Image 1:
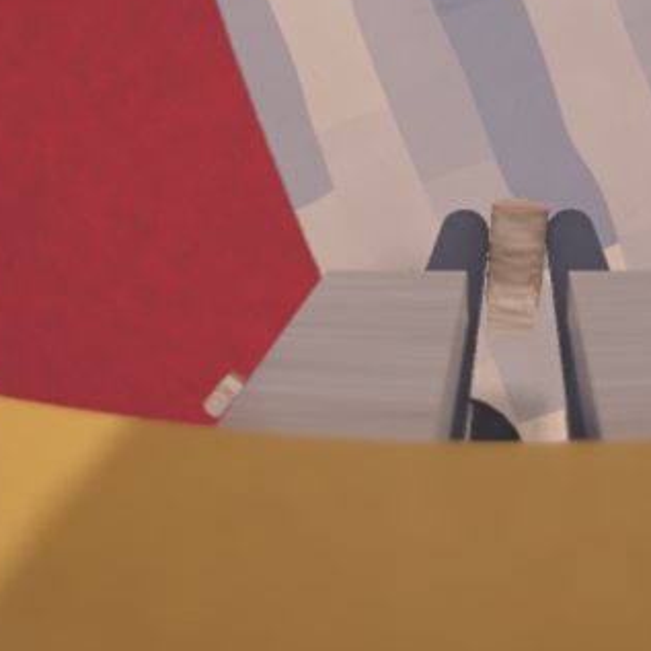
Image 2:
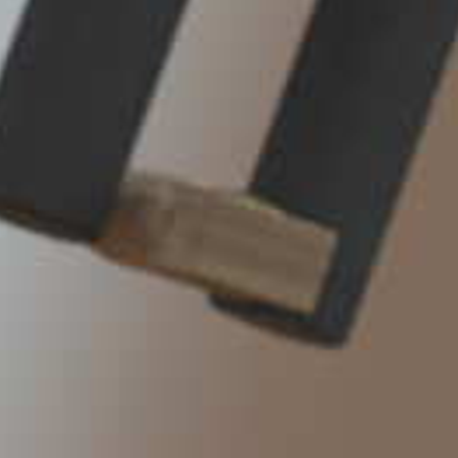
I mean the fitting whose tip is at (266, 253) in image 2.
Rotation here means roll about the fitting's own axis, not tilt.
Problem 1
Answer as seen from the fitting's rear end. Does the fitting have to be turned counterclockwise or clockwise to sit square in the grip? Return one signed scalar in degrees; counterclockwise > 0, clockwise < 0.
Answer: 4
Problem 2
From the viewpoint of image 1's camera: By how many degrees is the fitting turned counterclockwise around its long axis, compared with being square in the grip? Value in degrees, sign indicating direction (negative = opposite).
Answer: -4
